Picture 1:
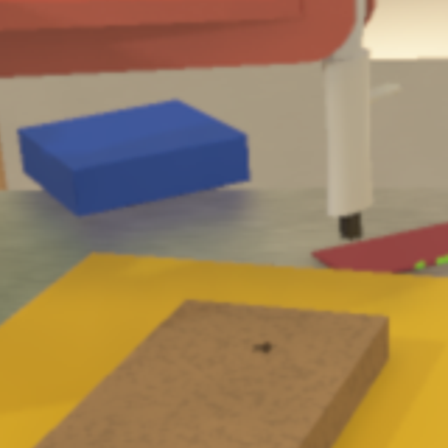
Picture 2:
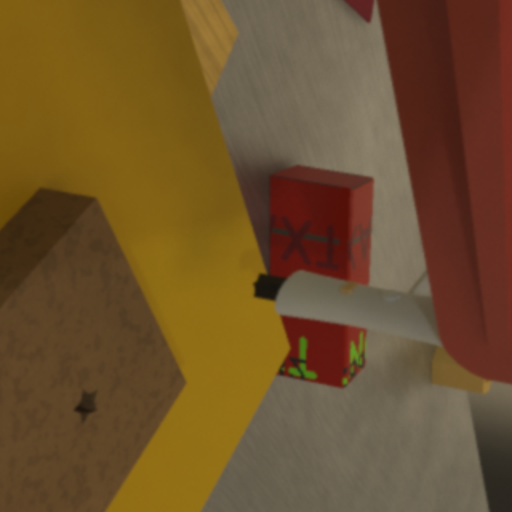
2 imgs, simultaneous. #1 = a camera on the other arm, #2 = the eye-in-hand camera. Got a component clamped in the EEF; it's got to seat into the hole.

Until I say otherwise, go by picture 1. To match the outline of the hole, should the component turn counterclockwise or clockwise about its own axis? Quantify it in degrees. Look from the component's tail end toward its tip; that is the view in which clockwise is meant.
Counterclockwise, 21 degrees

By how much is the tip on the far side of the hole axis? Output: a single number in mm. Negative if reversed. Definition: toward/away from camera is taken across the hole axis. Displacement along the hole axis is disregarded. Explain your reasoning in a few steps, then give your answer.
Picture 1: tip at (351, 237), hole at (263, 347)
Picture 2: tip at (258, 285), hole at (86, 404)
Let g be the gap along the axis, d the offset away from picture 1's camera, and s the offset to the right in picture 1
s ≈ 14.9 mm
In picture 1 it looks 17.6 mm out along the axis: 0.91 g + 0.41 d - 0.02 s = 17.6
In picture 2 it looks -22.7 mm across the axis (down is positive): -0.98 d + 0.17 s = -22.7
Solving: g = 8.1 mm, d = 25.7 mm
=> 25.7

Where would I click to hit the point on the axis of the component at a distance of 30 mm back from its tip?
(346, 58)

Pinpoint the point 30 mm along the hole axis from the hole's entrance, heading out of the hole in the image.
(252, 160)

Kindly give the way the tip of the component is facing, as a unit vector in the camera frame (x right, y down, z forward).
[0.08, 0.88, 0.47]

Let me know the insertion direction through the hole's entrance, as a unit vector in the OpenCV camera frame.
[0.08, 0.88, 0.47]

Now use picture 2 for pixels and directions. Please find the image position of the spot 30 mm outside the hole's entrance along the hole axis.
(311, 454)

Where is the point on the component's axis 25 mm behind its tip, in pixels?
(416, 316)

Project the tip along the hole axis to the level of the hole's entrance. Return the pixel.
(208, 276)

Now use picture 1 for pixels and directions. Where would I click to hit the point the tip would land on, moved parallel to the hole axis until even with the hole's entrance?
(352, 282)
